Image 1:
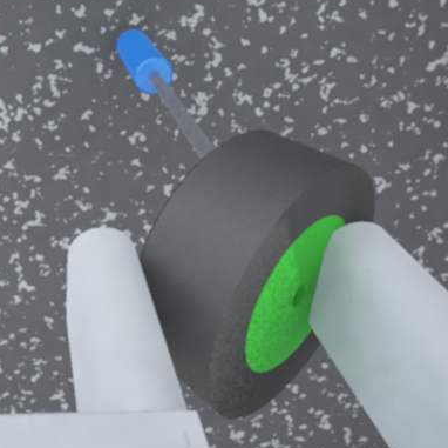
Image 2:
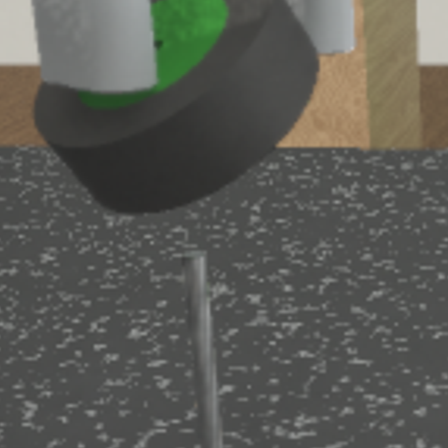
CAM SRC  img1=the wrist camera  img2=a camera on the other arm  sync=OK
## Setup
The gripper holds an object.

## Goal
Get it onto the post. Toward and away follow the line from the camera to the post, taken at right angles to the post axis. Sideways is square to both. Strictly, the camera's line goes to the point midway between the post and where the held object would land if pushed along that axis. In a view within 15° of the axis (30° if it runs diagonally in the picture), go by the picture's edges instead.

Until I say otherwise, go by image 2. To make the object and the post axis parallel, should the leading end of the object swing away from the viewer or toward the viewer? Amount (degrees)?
21° toward
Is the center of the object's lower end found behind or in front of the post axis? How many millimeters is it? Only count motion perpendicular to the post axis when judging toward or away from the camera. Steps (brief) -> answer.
Image 2: leading end at [203, 119], post at [193, 254]
Image 1: leading end at [217, 243], post at [217, 168]
Let g be the gap along the axis, d the offset away from image 2's camera, and s the offset to the right in image 2
s ≈ 3.7 mm
In image 2 it looks 21.8 mm out along the axis: 0.96 g + 0.29 d = 21.8
In image 1 it looks -7.5 mm across the axis (right is positive): -0.95 d - 0.32 s = -7.5
Solving: g = 20.7 mm, d = 6.6 mm
Answer: 6.6 mm behind
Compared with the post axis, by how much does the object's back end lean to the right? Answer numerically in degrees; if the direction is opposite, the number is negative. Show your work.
Leading end at [203, 119]
10 mm back along its center line: [170, 74]
If it were straight, that would be at [197, 58]
The difference has a component of 28.9 px to the left
At about 6.31 px/mm, that's 28.9 / 6.31 = 4.6 mm
Its back end leans asin(4.6 / 10) = 27° that way, so its leading end points to the right
Answer: -27
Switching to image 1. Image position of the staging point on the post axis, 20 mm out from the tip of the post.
[256, 224]
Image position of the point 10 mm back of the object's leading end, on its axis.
[268, 275]
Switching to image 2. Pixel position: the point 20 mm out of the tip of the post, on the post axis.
[181, 134]
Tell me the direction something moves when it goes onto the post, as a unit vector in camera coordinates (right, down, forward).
[0.02, 0.93, 0.37]
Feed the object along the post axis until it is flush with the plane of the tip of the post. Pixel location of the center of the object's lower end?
[214, 240]
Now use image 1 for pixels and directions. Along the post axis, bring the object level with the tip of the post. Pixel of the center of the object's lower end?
[183, 182]
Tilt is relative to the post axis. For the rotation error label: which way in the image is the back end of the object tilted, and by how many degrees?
Right, 28°
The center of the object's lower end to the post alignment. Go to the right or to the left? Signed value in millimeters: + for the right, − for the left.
7.6
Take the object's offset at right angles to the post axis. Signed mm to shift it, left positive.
-7.6 mm
